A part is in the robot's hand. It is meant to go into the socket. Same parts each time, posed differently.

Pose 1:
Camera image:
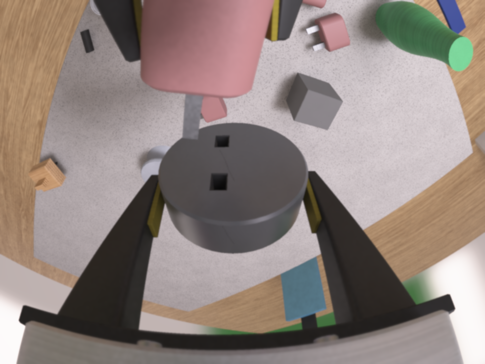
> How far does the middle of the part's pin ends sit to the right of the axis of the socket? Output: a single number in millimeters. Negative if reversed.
-7
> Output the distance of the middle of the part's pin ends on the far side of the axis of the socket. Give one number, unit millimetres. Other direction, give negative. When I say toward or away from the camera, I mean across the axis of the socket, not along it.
-1
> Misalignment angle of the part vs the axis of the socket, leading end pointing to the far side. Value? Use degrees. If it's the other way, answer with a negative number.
2
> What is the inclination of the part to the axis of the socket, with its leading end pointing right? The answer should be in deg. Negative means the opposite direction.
-11
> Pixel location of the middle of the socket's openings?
(220, 159)

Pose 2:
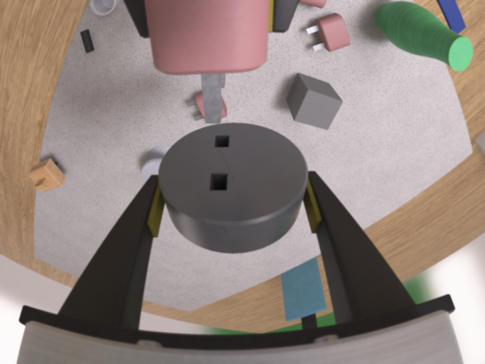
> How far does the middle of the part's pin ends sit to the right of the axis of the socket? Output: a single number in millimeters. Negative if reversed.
0
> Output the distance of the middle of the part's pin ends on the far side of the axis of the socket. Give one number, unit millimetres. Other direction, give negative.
0
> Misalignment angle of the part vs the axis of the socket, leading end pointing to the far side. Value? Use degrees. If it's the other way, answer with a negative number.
0
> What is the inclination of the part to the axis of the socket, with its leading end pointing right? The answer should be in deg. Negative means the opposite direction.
0
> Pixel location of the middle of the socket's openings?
(220, 159)

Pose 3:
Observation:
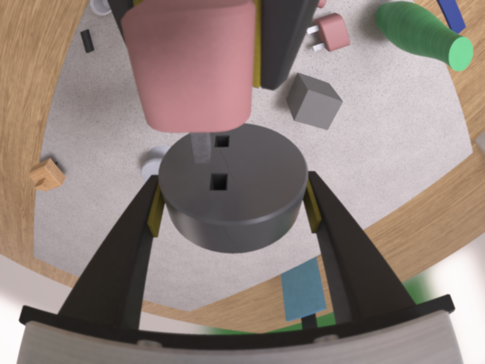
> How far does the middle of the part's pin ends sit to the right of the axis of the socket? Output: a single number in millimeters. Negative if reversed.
-4
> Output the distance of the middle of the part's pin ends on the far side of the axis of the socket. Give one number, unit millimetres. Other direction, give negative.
-1
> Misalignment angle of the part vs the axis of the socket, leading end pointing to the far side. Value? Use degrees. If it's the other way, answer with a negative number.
6
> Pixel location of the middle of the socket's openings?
(220, 159)

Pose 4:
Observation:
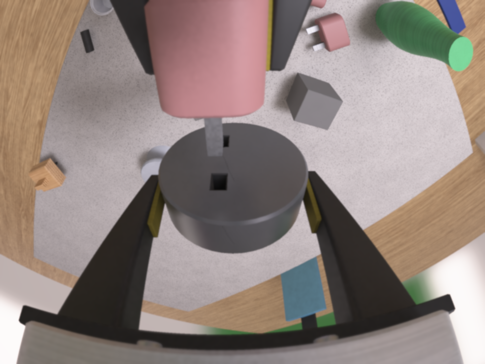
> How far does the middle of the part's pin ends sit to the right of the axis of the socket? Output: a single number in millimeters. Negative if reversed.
0
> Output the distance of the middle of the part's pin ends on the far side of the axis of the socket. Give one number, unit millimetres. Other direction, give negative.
0
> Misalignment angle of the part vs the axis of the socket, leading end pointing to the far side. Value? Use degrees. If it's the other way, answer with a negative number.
0
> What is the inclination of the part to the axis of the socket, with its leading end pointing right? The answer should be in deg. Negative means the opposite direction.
0
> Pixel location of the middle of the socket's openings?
(220, 159)
